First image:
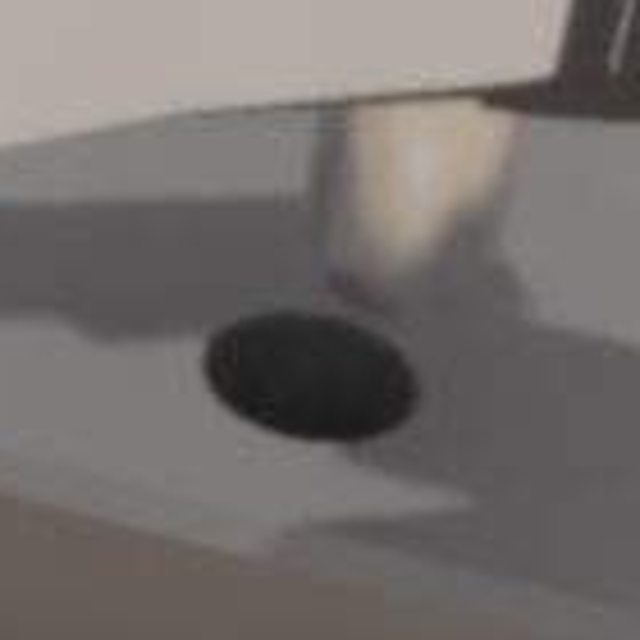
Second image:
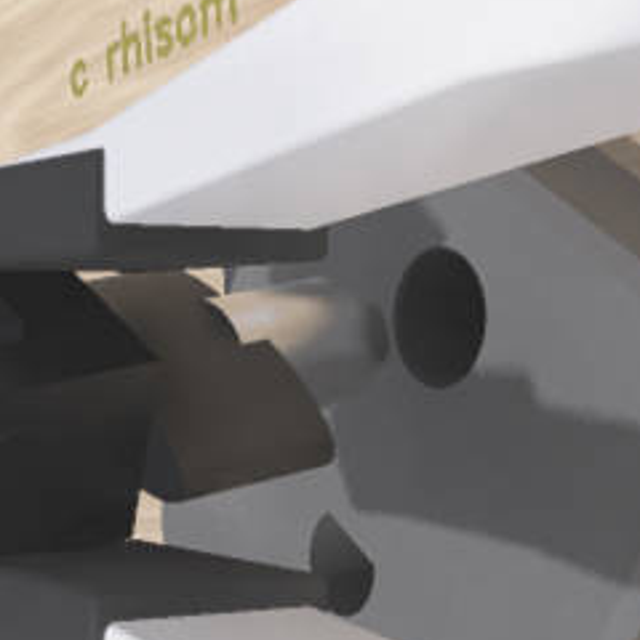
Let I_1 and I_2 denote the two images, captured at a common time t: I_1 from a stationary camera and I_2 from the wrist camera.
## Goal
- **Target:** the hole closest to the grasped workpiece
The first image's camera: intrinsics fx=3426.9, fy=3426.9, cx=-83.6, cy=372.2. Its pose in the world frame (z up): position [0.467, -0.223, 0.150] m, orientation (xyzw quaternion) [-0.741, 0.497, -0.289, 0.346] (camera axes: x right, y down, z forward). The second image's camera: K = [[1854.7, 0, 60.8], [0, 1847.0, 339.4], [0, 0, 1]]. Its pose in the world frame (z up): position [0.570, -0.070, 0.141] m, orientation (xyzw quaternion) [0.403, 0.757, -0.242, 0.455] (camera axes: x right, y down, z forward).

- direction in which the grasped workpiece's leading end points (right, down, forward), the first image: [-0.06, 0.89, 0.44]
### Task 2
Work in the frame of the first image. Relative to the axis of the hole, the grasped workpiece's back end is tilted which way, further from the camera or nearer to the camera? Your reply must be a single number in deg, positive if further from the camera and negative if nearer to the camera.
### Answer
+10
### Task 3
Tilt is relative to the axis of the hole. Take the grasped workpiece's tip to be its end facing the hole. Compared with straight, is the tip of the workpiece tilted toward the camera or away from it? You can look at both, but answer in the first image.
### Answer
The tip is tilted 10° toward the camera.
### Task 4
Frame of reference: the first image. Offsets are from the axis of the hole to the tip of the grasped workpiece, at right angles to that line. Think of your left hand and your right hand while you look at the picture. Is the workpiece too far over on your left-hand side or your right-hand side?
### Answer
It's too far over on the right-hand side.
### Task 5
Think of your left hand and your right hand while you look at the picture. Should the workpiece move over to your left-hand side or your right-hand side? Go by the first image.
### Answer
It should move over to the left-hand side.
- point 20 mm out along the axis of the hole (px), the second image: (277, 316)
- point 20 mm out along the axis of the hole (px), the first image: (359, 122)
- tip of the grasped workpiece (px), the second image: (363, 334)
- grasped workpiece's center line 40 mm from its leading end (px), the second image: (21, 407)
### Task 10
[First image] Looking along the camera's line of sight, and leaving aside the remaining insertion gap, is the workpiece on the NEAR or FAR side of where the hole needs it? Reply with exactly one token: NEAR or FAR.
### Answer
FAR
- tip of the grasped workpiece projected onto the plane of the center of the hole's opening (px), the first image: (381, 354)
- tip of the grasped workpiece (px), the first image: (394, 291)
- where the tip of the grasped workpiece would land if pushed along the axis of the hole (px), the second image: (403, 334)
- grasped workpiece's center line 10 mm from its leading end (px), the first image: (414, 152)
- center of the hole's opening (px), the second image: (438, 317)
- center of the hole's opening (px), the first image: (310, 376)
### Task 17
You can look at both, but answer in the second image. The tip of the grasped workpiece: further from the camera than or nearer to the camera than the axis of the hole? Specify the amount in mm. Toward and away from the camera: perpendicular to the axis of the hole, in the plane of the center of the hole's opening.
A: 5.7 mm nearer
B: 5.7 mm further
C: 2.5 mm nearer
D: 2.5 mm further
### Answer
B
